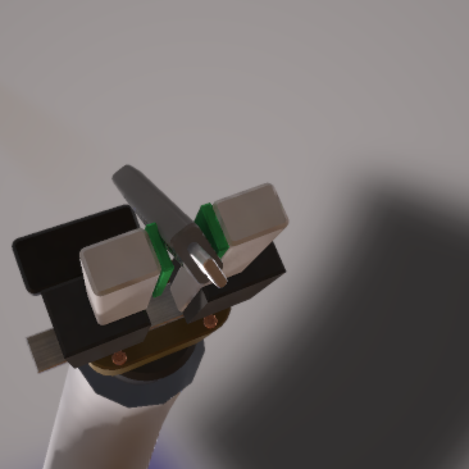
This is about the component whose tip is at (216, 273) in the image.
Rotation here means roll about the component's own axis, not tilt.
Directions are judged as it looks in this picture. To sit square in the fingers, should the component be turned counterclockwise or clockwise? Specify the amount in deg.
19 deg clockwise
